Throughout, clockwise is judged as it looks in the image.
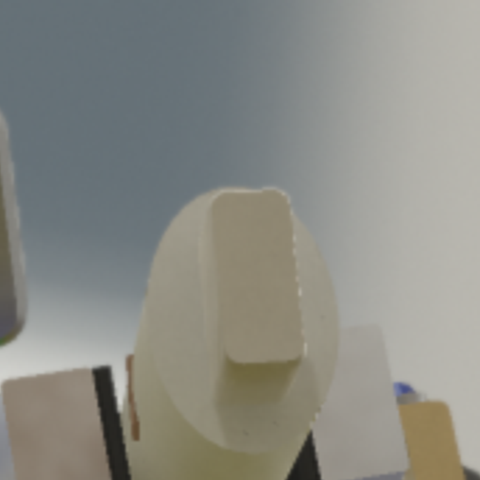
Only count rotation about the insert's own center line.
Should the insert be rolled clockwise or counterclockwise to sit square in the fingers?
counterclockwise
